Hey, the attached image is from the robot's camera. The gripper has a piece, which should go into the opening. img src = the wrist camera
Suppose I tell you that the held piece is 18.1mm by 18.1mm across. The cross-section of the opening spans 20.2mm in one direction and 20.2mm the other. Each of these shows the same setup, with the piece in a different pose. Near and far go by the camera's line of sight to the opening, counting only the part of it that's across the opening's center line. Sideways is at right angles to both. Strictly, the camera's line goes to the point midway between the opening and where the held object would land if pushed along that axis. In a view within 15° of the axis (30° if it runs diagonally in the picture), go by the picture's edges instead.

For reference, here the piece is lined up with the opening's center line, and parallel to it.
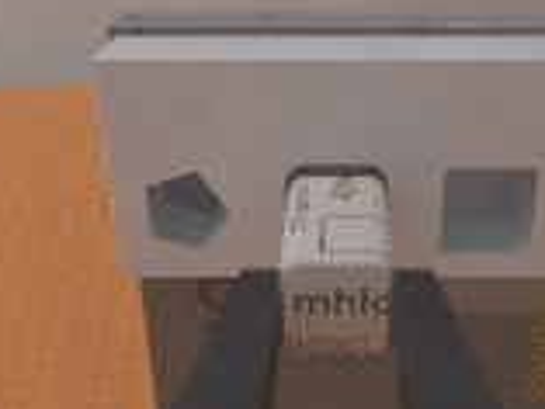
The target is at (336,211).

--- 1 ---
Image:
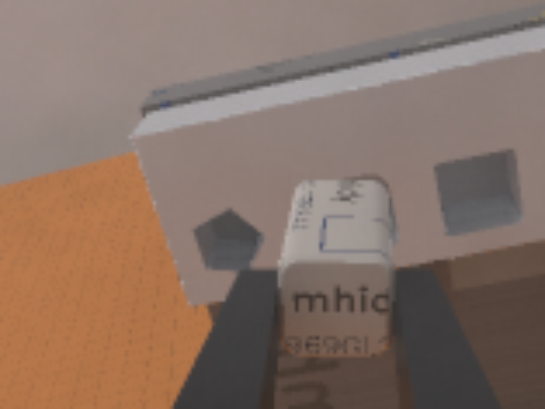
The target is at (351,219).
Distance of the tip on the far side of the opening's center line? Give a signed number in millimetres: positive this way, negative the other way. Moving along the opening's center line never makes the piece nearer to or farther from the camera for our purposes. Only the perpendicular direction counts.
-12

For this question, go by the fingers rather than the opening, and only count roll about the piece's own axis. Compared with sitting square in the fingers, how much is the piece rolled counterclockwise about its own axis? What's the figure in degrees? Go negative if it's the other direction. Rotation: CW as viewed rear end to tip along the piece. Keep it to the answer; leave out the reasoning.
0.0

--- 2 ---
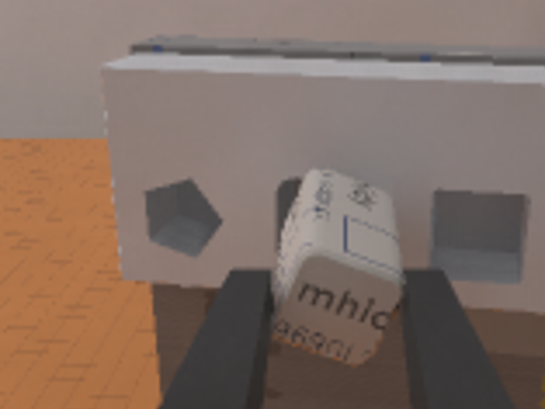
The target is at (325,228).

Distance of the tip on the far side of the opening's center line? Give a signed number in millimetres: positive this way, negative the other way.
-4

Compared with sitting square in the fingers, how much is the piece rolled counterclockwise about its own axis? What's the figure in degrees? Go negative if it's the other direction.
-22.9

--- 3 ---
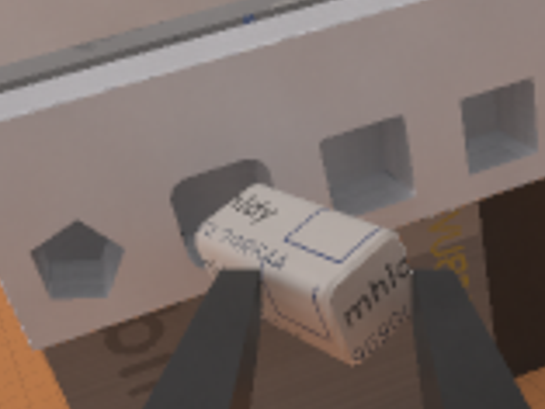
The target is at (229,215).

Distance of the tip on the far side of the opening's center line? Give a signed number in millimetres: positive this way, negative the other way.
2

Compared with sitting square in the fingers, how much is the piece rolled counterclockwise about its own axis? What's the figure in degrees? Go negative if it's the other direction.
22.9

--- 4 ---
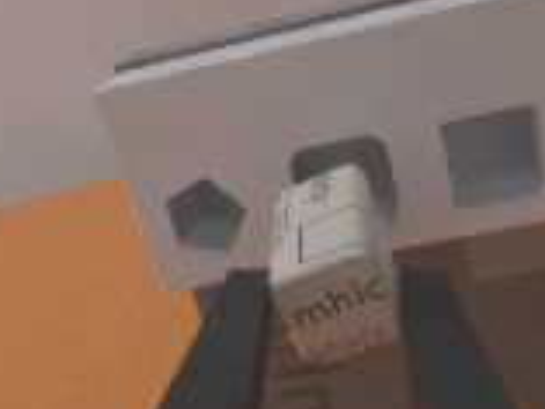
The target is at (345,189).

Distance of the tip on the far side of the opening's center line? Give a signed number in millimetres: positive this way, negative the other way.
3

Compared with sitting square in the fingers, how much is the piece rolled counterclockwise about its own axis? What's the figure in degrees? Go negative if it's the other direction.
24.1

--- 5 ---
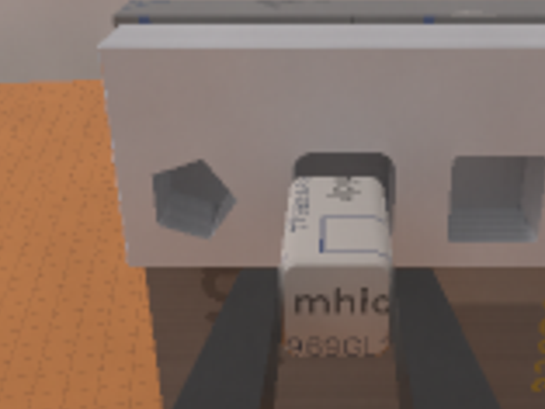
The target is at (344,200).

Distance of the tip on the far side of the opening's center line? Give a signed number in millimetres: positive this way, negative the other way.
2

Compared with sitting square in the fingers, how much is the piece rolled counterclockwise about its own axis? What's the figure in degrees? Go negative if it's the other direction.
0.0
